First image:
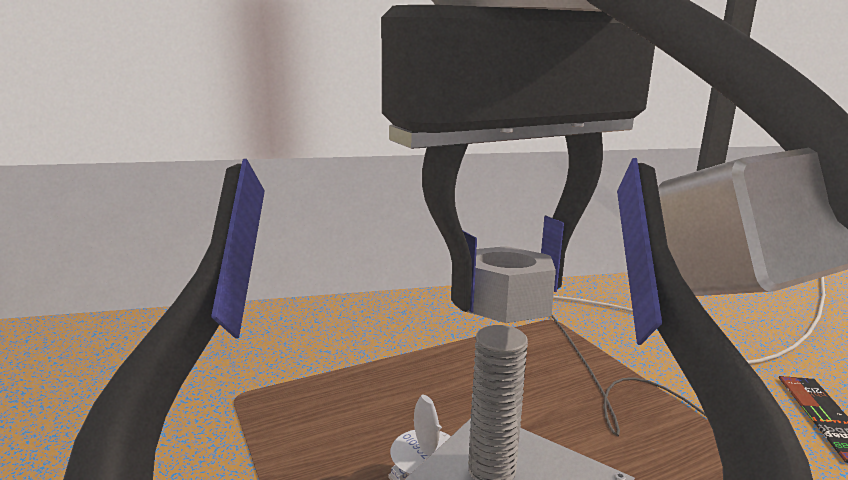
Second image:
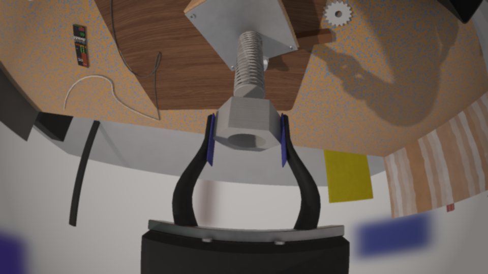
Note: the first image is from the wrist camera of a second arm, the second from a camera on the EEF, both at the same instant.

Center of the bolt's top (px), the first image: (501, 336)
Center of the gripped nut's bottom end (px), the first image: (504, 304)
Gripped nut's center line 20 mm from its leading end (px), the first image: (507, 260)
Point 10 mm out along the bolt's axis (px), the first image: (503, 316)
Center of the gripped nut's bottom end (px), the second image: (248, 113)
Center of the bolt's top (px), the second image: (249, 95)
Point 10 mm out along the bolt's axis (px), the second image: (249, 106)
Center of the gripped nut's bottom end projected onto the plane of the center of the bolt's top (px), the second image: (249, 95)
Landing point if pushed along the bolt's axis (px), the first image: (502, 336)
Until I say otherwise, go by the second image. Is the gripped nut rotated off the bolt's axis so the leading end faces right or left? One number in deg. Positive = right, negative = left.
2.6
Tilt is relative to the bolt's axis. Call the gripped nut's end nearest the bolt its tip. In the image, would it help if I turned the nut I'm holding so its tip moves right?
No
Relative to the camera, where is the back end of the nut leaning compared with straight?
Away from the camera
